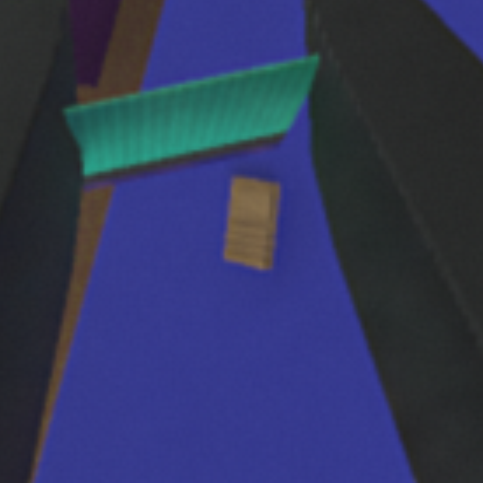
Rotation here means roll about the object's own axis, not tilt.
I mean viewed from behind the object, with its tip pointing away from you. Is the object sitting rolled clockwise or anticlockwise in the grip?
Anticlockwise
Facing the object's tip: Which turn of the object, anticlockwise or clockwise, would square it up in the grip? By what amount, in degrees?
9 degrees anticlockwise
